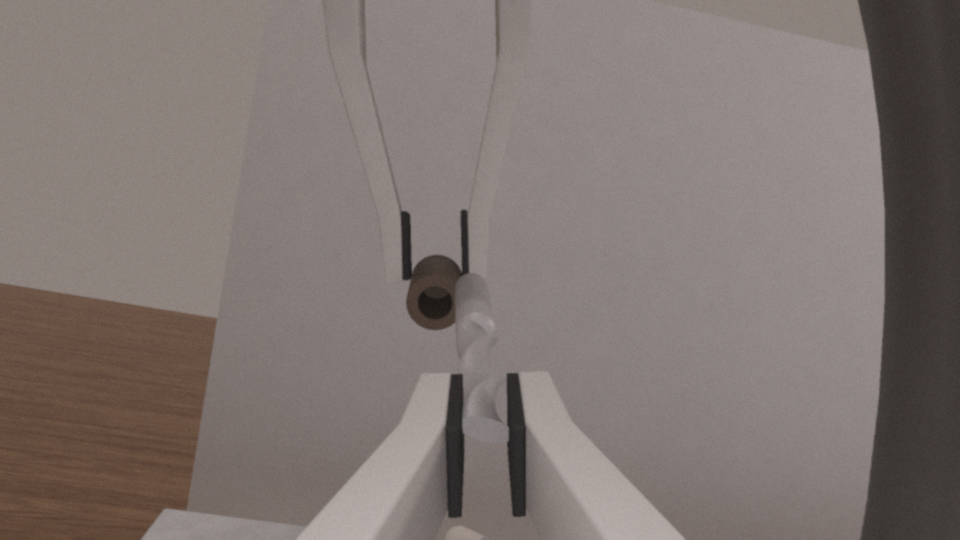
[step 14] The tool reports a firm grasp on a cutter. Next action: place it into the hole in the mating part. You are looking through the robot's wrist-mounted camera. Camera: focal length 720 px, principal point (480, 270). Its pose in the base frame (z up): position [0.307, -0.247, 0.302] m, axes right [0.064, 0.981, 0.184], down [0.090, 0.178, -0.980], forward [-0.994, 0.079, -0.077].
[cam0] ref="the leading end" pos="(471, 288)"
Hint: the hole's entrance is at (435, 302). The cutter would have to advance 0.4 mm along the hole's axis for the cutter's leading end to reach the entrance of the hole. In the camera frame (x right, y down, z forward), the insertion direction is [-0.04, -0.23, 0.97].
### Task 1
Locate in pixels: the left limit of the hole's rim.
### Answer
(417, 303)
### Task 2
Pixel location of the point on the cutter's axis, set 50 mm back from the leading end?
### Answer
(476, 334)
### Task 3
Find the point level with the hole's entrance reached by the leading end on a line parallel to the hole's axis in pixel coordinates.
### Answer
(471, 287)
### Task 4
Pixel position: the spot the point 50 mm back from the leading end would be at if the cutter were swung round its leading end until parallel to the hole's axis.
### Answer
(476, 334)
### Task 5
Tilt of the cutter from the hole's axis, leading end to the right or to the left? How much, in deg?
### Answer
0°
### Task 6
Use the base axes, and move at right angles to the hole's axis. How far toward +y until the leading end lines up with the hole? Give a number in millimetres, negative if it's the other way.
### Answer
-11.1
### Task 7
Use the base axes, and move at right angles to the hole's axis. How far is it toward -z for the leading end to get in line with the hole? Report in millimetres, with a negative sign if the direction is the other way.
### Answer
7.3
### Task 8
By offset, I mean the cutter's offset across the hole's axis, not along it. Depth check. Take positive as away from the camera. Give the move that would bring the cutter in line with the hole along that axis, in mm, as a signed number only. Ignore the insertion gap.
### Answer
+5.2
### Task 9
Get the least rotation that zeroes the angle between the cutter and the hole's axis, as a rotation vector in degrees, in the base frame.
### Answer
[0, 0, 0]
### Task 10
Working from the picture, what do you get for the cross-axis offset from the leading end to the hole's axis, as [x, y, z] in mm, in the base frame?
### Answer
[-1.0, -11.1, -7.3]
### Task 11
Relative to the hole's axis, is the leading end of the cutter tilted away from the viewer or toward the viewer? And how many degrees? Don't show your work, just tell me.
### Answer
0°
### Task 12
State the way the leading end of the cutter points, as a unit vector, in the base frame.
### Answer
[-0.99, 0.00, 0.14]
